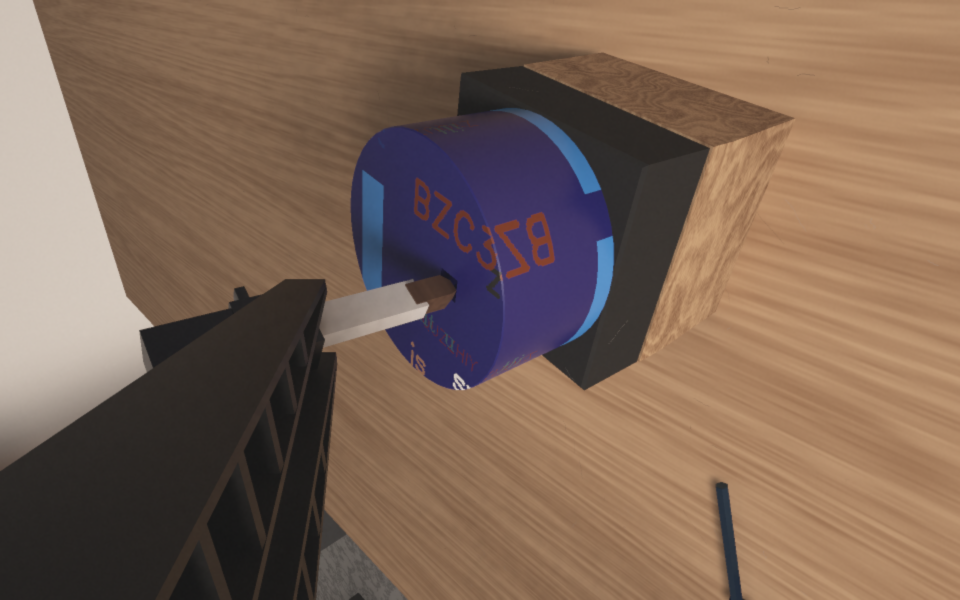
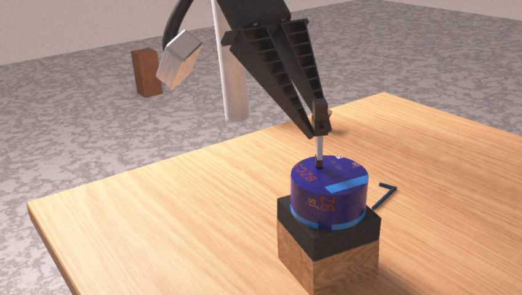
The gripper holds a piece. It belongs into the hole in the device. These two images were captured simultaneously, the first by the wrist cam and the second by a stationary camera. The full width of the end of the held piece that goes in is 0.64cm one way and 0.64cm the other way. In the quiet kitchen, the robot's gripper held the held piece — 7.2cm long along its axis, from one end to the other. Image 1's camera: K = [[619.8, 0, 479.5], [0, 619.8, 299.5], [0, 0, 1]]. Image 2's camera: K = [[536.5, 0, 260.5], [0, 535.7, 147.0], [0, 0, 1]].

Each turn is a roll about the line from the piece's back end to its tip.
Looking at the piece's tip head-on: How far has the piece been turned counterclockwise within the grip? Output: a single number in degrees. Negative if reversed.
27
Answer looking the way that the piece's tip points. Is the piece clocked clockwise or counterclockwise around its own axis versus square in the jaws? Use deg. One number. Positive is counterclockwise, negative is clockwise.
-27
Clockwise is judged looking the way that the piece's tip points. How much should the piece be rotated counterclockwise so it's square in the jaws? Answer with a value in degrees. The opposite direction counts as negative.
27
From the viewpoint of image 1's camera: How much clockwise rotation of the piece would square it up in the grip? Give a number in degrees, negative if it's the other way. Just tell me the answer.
-27
